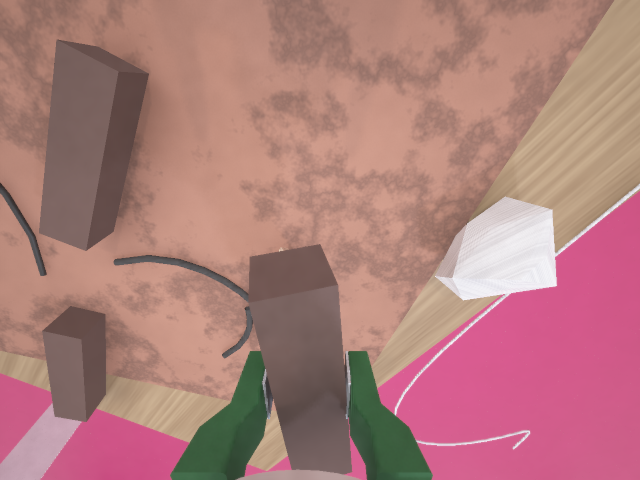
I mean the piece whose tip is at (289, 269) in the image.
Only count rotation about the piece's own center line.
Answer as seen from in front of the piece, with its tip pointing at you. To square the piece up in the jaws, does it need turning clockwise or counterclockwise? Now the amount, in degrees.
12° clockwise
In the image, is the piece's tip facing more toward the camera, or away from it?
Toward
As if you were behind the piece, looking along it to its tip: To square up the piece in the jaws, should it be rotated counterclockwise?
Yes
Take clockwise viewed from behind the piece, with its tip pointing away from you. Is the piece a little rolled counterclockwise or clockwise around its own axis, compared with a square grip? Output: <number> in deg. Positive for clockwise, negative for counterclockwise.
+12
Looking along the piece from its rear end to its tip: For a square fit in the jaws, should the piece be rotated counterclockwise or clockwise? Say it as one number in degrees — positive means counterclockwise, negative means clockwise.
+12
